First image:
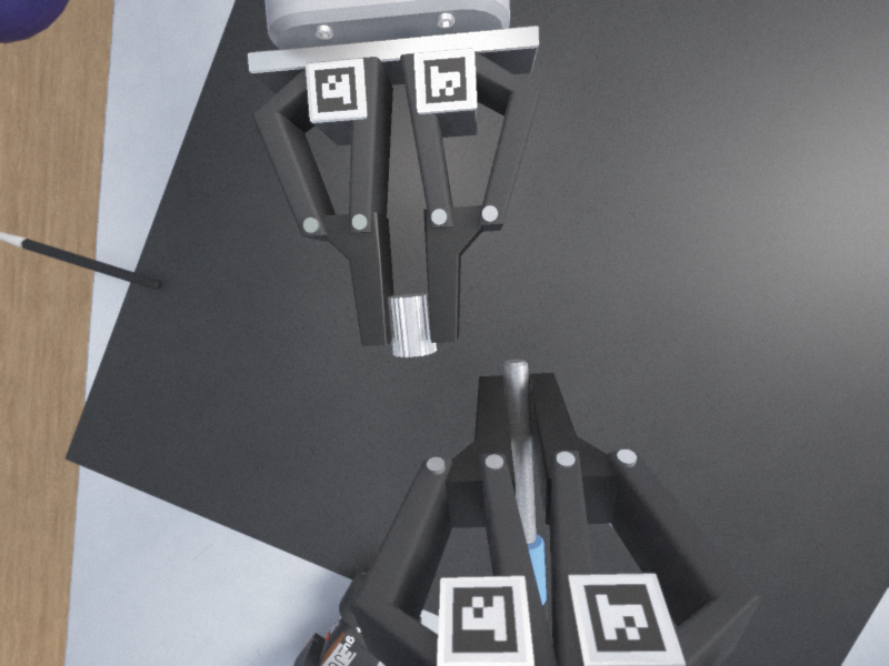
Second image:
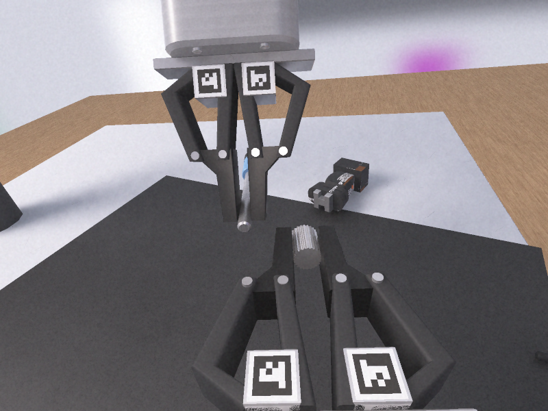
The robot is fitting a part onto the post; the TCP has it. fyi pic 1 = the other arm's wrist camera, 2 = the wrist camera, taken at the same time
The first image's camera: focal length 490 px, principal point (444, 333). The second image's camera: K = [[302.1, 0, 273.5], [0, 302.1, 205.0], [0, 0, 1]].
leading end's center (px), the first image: (414, 352)
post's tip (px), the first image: (515, 361)
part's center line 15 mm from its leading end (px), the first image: (410, 307)
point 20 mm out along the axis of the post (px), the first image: (512, 299)
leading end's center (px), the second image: (303, 235)
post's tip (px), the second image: (244, 228)
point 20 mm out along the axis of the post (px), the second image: (241, 252)
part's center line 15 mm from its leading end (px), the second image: (306, 253)
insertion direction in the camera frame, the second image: [-0.01, -0.56, 0.83]
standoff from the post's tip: 4 mm
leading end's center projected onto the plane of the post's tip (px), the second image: (303, 230)
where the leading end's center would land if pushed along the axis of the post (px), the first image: (415, 364)
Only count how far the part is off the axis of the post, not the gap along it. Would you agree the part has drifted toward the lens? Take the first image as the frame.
No
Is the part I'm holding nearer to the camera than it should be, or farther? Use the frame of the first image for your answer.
It's farther than it should be.
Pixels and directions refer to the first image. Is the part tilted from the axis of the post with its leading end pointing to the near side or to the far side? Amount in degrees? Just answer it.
far side, 2 degrees
